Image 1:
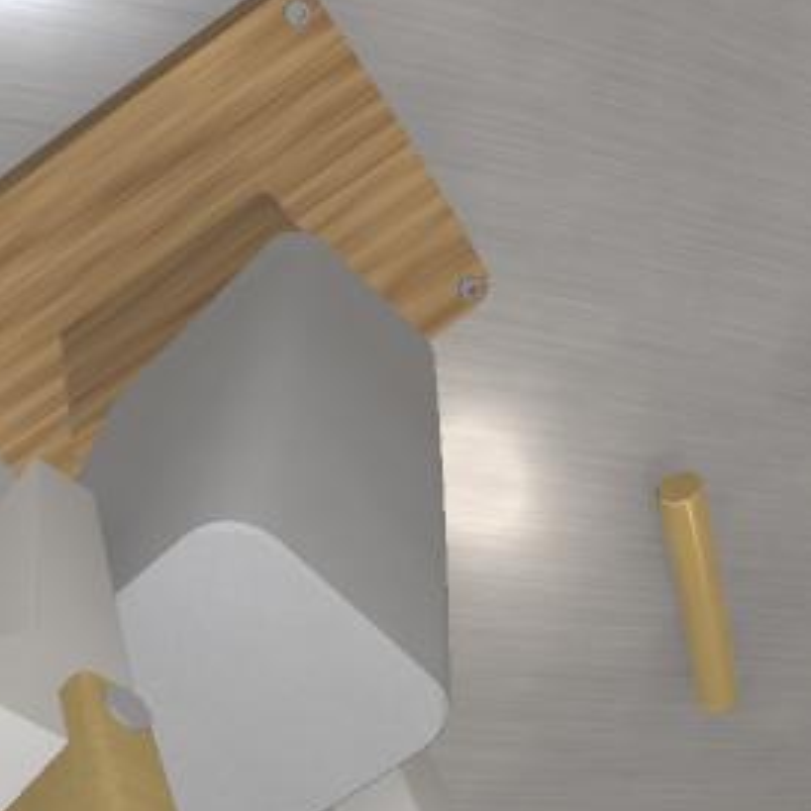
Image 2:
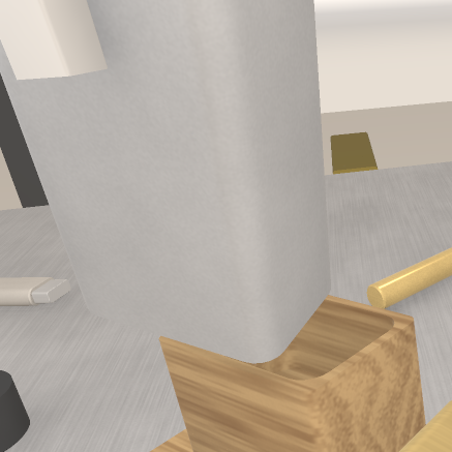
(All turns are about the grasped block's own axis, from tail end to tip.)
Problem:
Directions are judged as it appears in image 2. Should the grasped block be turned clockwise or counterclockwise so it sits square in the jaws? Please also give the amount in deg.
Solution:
counterclockwise, 2.0 deg
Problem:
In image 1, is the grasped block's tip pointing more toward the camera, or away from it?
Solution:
away
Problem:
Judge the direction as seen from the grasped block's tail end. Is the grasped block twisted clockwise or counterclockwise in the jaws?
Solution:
clockwise
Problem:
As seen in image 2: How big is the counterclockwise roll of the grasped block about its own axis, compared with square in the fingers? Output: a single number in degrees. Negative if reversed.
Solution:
-2.0
